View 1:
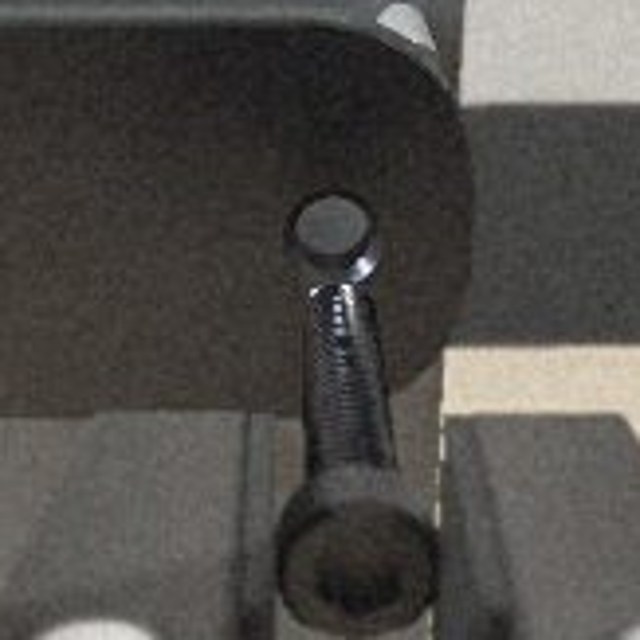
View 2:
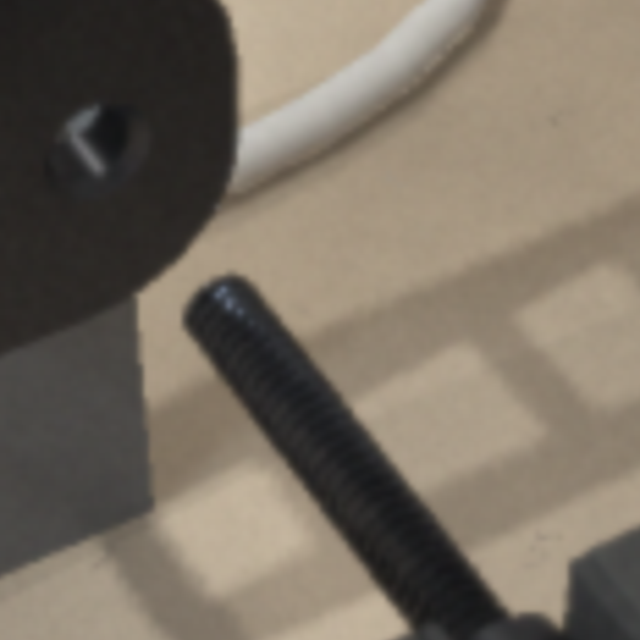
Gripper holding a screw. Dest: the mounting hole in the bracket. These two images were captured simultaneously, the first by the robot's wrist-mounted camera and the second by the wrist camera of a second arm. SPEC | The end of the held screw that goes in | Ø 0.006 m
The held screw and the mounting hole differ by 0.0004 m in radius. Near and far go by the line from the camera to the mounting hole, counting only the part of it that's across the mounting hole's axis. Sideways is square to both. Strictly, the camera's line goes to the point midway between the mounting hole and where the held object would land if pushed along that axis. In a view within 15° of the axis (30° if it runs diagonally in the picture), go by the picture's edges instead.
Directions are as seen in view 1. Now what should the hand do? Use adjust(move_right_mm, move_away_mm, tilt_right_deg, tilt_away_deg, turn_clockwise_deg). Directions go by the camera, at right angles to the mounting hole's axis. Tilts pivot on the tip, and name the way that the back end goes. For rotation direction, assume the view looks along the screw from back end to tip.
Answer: adjust(-0.1, 0.0, 0, 0, 0)
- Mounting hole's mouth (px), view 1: (332, 239)
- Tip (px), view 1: (339, 313)
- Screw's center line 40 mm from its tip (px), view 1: (357, 567)
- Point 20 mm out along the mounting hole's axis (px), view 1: (338, 319)
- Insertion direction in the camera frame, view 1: [0.00, -0.54, 0.84]
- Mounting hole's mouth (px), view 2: (98, 152)
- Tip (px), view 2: (216, 304)
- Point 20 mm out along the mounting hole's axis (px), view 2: (222, 314)
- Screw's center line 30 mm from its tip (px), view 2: (439, 593)
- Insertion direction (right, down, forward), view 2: [-0.45, -0.63, 0.63]
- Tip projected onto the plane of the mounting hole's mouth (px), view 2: (99, 151)
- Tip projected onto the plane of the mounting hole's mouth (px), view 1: (334, 238)
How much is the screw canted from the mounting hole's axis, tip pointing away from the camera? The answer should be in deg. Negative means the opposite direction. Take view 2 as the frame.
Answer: 0
